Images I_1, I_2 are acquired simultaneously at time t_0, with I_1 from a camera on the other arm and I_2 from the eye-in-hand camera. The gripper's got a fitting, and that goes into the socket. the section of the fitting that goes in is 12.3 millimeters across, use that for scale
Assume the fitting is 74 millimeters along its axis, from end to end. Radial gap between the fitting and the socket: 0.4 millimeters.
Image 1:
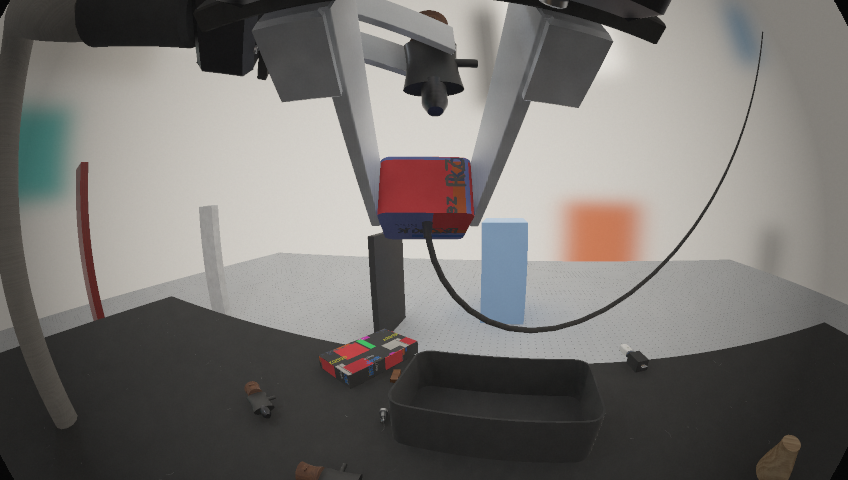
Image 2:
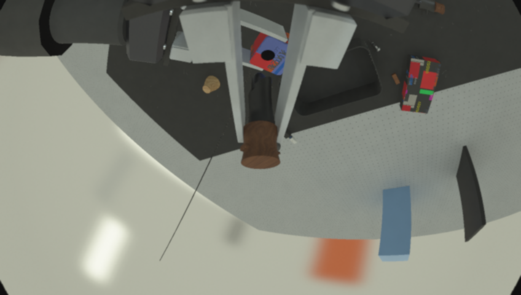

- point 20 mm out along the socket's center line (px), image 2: [268, 69]
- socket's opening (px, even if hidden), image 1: [427, 169]
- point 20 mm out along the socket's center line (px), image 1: [426, 132]
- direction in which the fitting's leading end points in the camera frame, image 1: [0.03, 0.96, -0.29]
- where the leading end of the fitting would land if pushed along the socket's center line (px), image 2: [259, 55]

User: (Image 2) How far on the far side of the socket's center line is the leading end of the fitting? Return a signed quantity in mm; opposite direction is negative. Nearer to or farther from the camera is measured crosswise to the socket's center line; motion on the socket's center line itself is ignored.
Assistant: 0.1
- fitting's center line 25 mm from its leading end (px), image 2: [259, 98]
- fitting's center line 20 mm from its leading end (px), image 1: [433, 82]
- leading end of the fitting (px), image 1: [435, 111]
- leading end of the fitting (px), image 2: [259, 75]
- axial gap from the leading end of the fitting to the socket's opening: 27.2 mm

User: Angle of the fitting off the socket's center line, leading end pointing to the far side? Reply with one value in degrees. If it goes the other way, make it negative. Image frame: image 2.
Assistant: 1

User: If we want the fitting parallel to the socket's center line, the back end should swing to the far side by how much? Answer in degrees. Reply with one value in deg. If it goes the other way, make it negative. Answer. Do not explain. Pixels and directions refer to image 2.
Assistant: 1
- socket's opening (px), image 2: [267, 55]

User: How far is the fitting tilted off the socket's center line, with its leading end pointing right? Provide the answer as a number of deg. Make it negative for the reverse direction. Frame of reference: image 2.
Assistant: -1
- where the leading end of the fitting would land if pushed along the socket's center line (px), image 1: [437, 161]

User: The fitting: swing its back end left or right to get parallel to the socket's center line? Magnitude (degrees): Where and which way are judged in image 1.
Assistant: 2° right

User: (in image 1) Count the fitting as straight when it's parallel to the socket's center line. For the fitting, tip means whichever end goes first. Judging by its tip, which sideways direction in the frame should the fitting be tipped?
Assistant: Left
